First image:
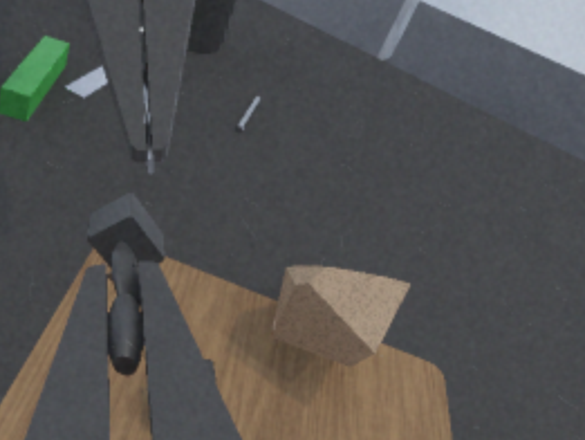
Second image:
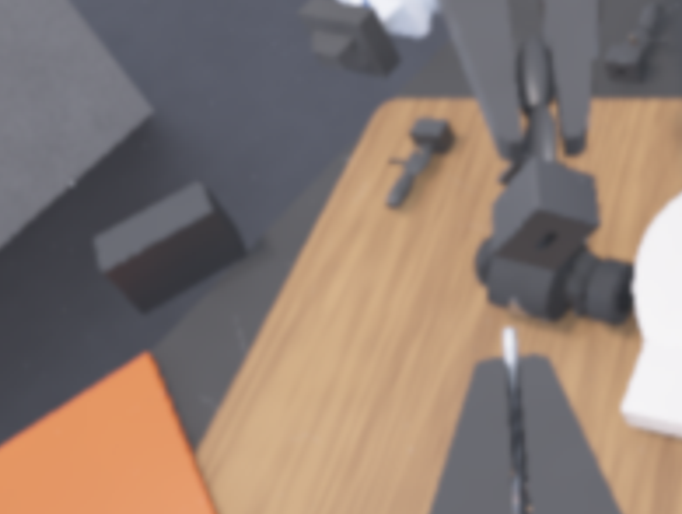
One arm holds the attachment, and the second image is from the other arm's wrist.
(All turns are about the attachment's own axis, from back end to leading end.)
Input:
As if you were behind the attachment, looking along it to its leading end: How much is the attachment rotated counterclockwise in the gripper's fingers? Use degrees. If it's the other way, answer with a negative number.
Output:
30

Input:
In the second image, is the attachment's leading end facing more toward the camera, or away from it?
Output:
toward

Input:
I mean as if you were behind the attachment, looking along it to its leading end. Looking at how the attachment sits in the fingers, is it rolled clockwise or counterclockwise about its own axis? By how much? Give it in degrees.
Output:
counterclockwise, 30°
